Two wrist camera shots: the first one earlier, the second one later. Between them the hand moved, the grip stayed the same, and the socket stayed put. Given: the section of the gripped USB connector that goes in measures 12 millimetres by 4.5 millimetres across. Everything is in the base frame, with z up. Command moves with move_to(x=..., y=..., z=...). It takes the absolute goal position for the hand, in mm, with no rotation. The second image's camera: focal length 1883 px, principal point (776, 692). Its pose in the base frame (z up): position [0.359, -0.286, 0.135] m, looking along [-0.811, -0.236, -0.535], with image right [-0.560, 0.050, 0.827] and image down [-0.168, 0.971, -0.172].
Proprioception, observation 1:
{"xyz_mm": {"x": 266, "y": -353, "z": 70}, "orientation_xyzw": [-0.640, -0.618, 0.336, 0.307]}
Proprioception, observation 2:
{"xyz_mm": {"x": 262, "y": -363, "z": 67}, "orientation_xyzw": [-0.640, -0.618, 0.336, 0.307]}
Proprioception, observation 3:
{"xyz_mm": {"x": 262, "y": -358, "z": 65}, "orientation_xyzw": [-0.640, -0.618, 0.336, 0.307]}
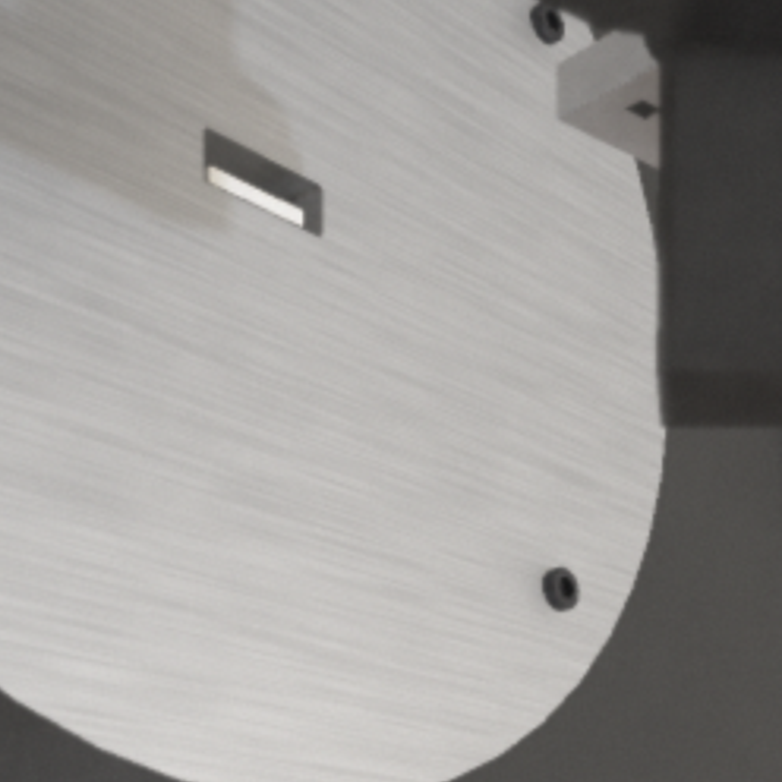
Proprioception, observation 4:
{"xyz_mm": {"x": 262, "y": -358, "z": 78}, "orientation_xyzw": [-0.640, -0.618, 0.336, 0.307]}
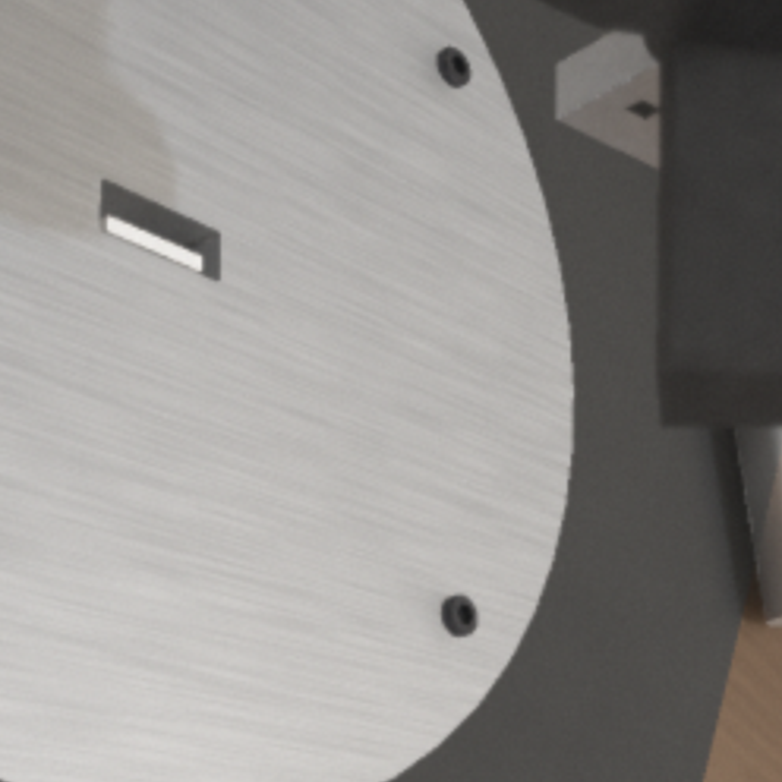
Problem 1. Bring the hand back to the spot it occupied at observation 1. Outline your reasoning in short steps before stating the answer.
Now at {"x": 262, "y": -358, "z": 78}
Move by {"x": 4, "y": 5, "z": -8}
x: 262 + 4 = 266
y: -358 + 5 = -353
z: 78 - 8 = 70
Answer: move_to(x=266, y=-353, z=70)
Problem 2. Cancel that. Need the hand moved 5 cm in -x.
move_to(x=212, y=-358, z=78)
